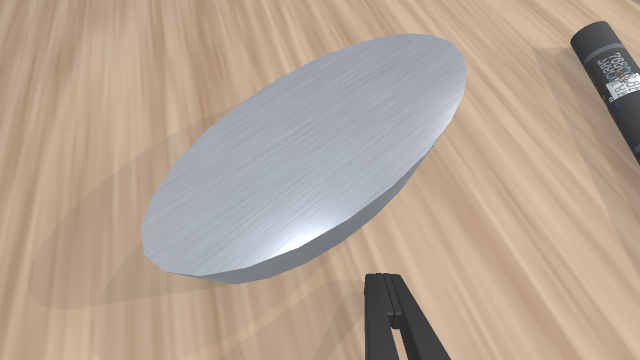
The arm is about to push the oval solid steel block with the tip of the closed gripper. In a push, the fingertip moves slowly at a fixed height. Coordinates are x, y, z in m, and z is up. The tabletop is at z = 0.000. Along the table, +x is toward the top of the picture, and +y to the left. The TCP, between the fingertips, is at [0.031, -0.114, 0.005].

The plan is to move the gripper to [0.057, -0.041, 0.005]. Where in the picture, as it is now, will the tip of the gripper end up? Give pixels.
[196, 212]

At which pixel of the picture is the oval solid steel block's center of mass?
[328, 150]

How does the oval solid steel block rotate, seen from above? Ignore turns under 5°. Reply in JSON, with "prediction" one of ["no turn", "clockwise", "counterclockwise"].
{"prediction": "clockwise"}
